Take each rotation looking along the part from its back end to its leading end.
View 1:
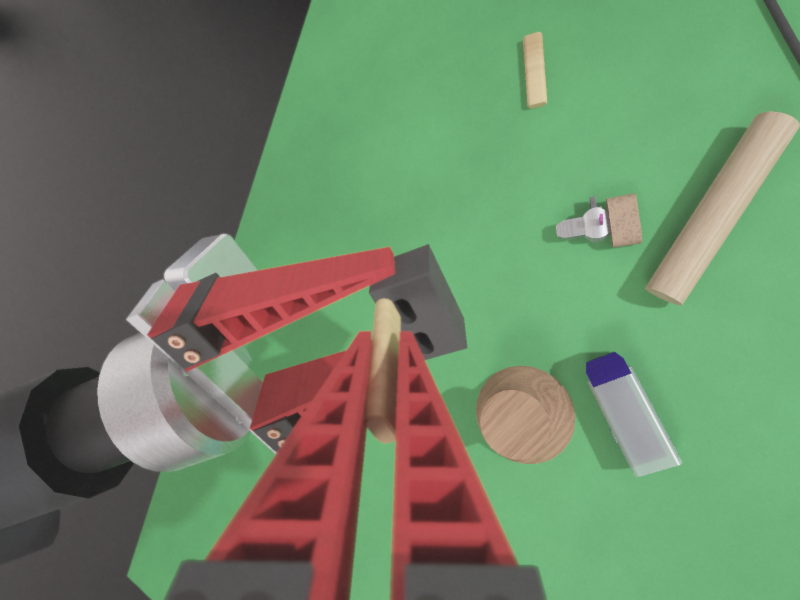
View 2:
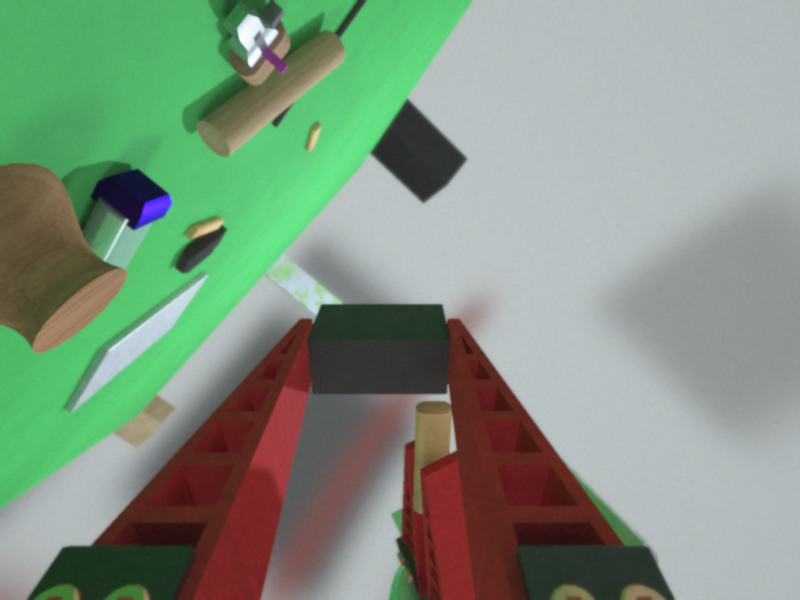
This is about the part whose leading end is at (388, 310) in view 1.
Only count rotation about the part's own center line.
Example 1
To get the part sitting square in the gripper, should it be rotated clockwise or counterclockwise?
Clockwise
